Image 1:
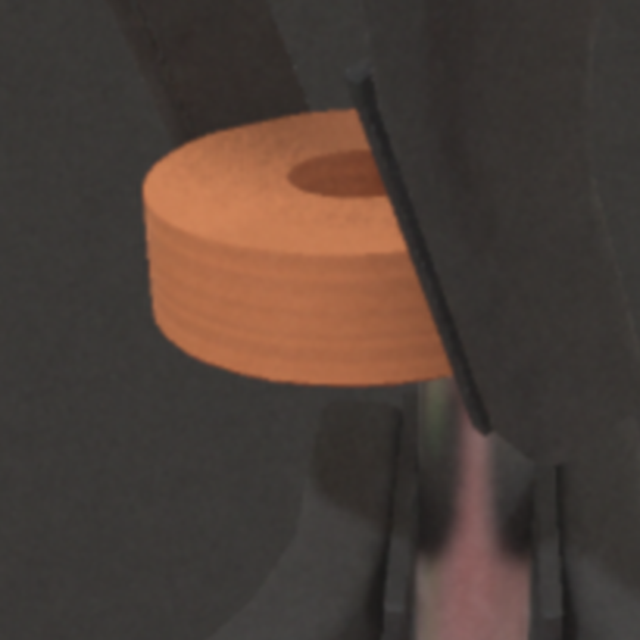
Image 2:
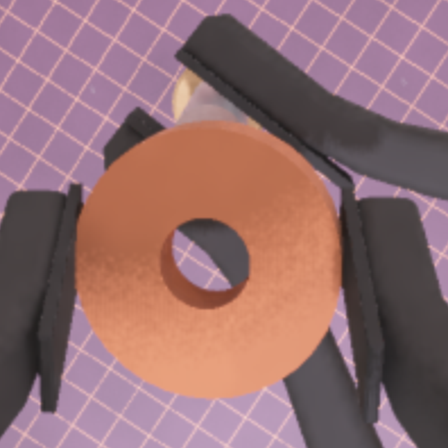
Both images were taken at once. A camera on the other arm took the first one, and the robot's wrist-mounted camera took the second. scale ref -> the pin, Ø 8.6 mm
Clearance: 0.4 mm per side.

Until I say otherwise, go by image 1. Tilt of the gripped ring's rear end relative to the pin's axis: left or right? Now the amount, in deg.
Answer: left, 2 degrees

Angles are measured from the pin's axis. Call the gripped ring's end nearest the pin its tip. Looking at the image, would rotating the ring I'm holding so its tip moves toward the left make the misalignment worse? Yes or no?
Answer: No

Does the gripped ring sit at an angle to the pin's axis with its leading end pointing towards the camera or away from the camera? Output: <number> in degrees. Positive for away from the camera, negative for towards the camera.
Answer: -5

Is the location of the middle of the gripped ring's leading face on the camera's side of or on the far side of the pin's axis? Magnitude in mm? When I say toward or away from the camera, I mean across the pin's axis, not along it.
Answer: camera's side, 7 mm

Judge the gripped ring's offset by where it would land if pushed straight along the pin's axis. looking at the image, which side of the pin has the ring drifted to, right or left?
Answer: left

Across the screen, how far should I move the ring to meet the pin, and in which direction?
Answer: 8 mm to the right
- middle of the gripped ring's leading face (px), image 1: x=365, y=294
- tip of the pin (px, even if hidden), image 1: x=479, y=341
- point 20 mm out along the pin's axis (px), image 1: x=486, y=76
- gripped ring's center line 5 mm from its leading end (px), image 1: x=362, y=223
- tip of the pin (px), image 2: x=208, y=142
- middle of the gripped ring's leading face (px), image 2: x=215, y=247
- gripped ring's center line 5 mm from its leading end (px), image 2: x=209, y=256
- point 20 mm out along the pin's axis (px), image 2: x=199, y=169
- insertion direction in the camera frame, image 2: [0.10, -0.05, 0.99]
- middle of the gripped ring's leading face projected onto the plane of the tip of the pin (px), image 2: x=217, y=233
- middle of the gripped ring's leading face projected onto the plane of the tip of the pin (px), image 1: x=365, y=390

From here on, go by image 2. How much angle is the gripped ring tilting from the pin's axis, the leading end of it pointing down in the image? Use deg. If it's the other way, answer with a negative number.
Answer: 1

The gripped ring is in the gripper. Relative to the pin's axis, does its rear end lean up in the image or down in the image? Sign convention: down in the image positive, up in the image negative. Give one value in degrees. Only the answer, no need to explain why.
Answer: -1
